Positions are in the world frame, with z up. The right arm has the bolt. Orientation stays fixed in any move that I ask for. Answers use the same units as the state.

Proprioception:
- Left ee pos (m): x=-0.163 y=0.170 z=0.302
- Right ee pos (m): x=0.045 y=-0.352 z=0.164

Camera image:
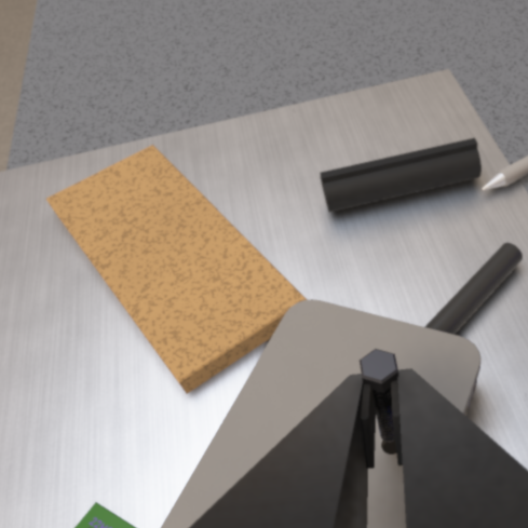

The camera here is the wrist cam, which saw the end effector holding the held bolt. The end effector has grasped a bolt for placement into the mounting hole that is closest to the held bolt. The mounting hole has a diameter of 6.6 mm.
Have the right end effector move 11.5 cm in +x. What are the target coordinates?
x=0.160 y=-0.352 z=0.164
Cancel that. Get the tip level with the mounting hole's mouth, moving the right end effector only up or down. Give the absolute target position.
x=0.045 y=-0.352 z=0.156
